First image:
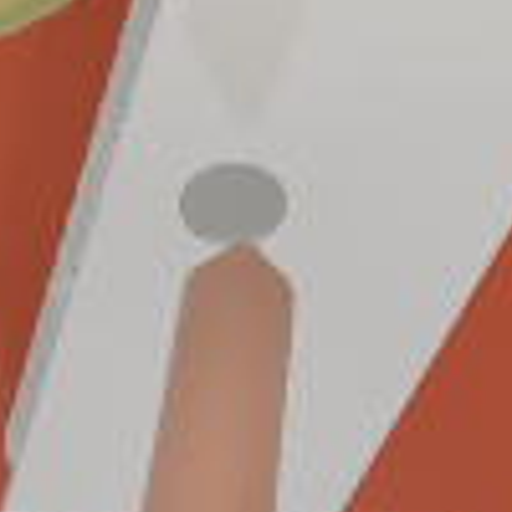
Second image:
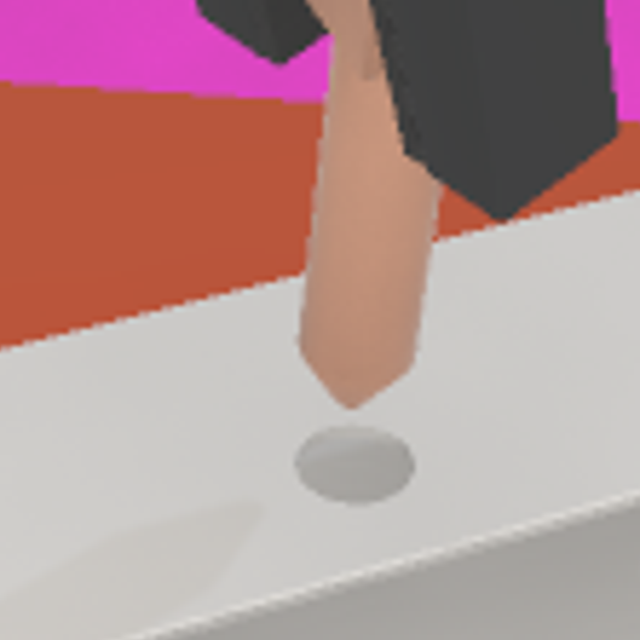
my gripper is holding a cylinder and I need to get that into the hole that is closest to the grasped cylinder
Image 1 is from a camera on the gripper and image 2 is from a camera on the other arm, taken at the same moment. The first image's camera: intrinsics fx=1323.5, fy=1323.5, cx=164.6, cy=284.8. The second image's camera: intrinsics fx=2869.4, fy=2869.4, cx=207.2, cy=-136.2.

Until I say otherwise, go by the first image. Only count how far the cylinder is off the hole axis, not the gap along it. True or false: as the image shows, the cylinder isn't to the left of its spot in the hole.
True
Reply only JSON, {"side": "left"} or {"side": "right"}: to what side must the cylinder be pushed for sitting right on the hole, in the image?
{"side": "left"}
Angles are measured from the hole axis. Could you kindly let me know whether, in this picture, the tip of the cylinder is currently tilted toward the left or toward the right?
The tip is tilted toward the right.
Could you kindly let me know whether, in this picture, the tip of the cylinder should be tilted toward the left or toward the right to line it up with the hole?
The tip should be tilted toward the left.
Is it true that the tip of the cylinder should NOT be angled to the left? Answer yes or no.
no
